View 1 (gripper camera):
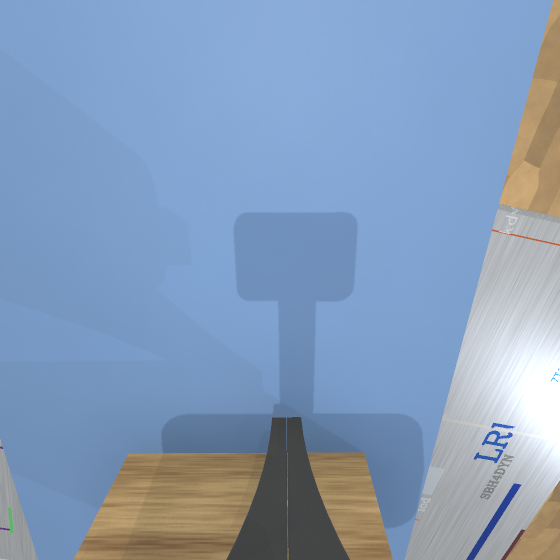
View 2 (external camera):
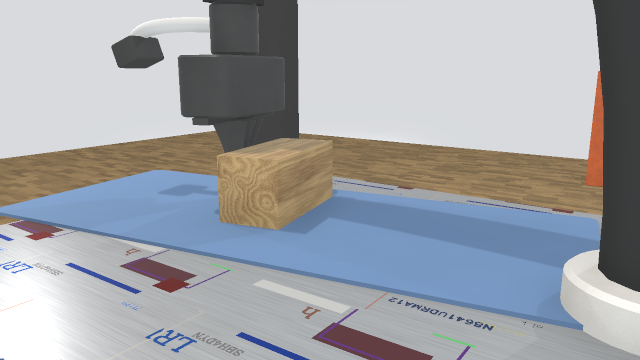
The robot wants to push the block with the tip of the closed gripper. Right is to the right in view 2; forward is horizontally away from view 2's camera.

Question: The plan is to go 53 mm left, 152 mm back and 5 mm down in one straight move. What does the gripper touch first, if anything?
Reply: Nothing
